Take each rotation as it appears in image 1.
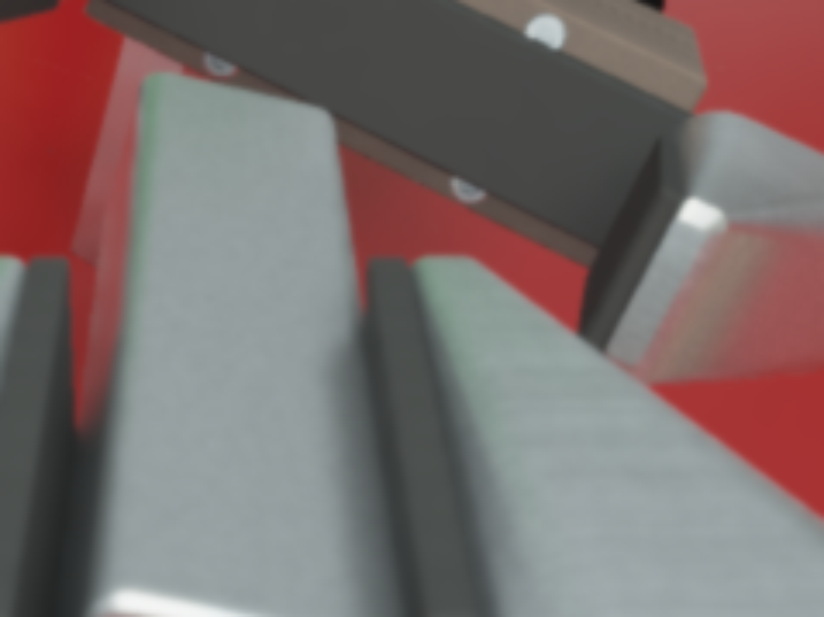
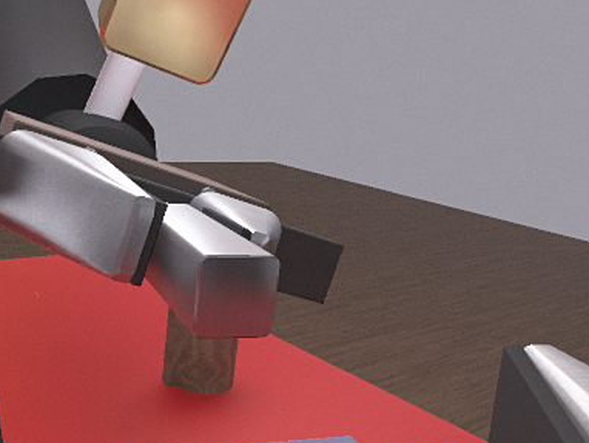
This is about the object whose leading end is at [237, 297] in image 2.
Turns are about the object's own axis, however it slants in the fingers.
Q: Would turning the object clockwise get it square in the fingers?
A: No
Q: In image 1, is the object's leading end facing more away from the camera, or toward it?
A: Away
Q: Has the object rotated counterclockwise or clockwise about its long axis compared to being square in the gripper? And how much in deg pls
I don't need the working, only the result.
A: 15 degrees clockwise
